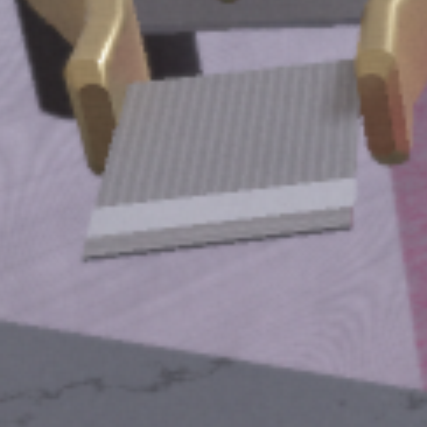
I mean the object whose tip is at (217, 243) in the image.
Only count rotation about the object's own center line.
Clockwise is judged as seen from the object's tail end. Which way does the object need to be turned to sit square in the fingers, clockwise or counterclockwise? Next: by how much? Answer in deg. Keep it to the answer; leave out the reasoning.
4° counterclockwise
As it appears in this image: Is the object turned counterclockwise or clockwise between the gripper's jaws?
counterclockwise
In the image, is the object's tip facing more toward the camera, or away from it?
toward
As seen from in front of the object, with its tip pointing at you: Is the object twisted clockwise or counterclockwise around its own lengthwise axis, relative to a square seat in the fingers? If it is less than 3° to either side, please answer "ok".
counterclockwise
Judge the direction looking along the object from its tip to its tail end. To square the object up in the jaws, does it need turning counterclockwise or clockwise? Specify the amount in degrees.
4° clockwise
